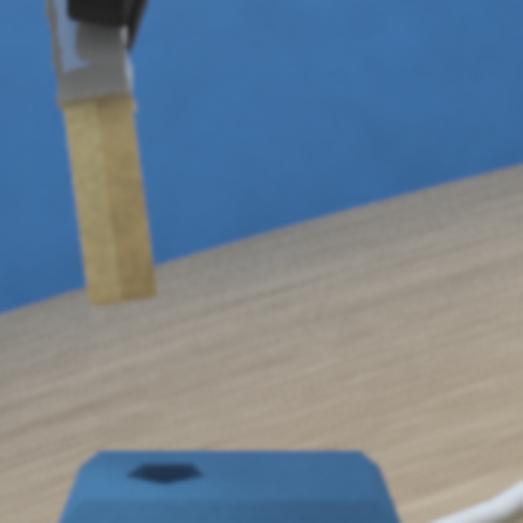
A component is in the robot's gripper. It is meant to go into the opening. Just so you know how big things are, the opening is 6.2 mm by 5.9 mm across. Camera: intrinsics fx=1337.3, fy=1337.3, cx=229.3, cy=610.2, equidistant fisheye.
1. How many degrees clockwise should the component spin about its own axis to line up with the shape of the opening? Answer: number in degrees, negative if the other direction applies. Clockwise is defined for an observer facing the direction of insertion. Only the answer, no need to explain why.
1.2

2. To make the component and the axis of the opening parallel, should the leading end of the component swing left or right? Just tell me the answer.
Left

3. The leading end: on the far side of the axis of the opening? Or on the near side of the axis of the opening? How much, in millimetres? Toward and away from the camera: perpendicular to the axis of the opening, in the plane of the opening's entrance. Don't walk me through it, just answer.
6 mm to the far side

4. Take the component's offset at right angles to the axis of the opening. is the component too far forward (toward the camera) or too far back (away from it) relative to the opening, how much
too far back, 6 mm

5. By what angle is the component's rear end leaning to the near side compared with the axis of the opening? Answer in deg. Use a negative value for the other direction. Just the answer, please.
-11.8

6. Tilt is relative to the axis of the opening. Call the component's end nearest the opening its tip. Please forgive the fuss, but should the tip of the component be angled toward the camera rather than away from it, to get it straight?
No

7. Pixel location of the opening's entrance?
(166, 472)

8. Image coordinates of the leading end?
(124, 300)

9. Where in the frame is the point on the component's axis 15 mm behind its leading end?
(100, 118)

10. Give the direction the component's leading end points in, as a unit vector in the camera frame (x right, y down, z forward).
[0.13, 0.97, 0.18]

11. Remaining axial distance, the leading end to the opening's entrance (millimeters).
13 mm

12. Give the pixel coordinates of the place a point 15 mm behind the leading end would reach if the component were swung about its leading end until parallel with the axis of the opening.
(121, 113)

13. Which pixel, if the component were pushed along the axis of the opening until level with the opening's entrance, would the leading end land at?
(127, 454)
